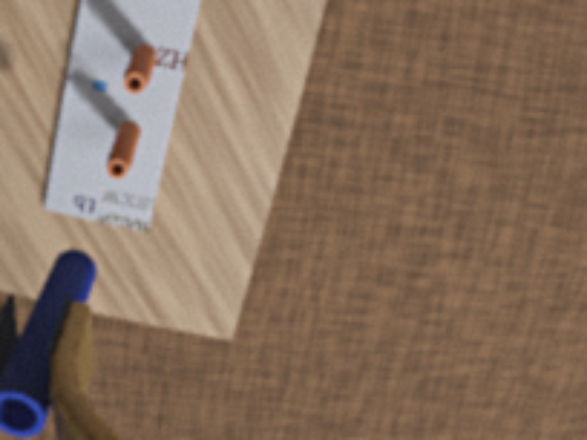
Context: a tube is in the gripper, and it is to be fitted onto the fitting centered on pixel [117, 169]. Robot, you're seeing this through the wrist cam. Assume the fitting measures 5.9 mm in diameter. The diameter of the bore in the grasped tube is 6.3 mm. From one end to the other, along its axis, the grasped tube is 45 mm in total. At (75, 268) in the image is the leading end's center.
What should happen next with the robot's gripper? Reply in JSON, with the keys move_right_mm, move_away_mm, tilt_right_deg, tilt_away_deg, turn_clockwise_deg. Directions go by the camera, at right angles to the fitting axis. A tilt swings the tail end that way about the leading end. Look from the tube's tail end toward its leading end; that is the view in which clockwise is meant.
{"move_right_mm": 1.7, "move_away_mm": -11.7, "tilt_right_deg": 2, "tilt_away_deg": -1, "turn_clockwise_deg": 0}
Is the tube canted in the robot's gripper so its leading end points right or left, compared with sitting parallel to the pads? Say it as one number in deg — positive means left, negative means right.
-2
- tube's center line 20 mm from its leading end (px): (53, 323)
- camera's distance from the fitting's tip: 17.1 cm
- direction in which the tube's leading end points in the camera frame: [0.03, -0.27, 0.96]
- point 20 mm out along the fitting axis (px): (104, 207)
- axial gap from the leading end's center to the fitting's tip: 26 mm
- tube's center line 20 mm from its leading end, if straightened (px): (57, 323)
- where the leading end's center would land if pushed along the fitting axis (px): (94, 212)
